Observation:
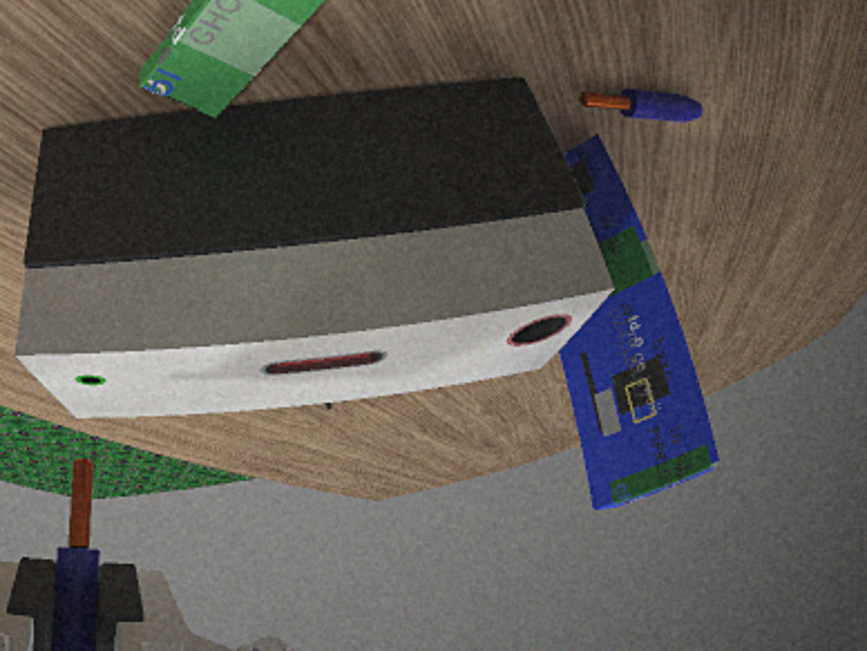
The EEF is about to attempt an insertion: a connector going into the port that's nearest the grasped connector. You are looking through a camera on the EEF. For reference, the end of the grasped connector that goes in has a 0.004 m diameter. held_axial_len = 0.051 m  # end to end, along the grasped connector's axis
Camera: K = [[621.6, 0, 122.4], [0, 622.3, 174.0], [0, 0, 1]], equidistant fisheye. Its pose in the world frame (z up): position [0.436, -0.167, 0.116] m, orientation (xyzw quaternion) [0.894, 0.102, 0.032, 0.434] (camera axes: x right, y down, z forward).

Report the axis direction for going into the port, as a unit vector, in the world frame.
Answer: [0.00, 0.00, -1.00]

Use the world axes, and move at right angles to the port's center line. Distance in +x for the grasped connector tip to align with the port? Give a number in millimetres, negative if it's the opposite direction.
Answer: 0.9

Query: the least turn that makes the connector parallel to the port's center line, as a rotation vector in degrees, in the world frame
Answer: [0, 0, 0]

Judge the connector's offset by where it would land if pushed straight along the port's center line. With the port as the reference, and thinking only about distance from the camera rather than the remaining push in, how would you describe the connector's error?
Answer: Closer to the camera than the target

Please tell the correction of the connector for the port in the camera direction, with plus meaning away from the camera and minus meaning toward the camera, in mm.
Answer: +2.7 mm

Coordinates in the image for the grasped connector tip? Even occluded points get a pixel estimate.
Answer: (83, 459)

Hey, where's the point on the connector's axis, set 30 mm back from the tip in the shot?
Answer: (75, 610)

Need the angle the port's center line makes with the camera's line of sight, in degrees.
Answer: 71 degrees

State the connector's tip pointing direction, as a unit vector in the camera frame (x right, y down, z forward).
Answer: [0.03, -0.78, 0.62]

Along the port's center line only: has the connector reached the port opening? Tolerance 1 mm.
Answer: No

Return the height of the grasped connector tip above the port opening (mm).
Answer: 18.0 mm

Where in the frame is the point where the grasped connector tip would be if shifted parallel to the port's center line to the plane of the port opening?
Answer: (88, 375)

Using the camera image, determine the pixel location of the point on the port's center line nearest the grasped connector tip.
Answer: (86, 462)

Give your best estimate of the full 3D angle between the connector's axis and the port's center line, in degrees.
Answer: 0 degrees
